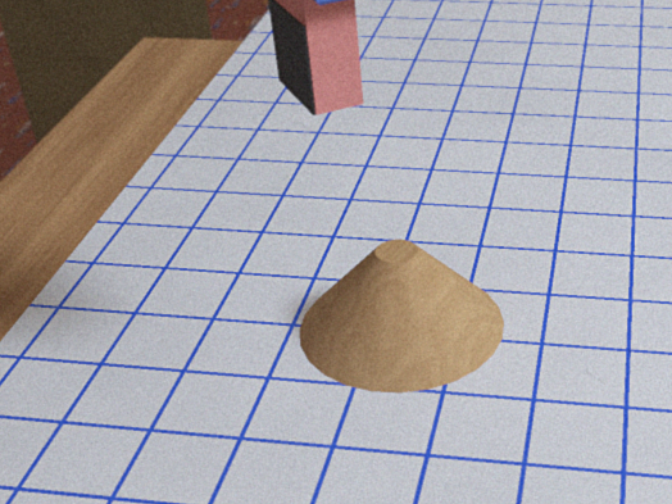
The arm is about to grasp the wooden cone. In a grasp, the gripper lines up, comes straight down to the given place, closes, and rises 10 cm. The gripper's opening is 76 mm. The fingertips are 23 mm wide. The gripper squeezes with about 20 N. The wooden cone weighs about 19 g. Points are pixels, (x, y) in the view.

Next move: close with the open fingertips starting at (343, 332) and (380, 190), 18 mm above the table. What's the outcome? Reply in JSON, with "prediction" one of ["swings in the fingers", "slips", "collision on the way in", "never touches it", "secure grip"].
{"prediction": "slips"}
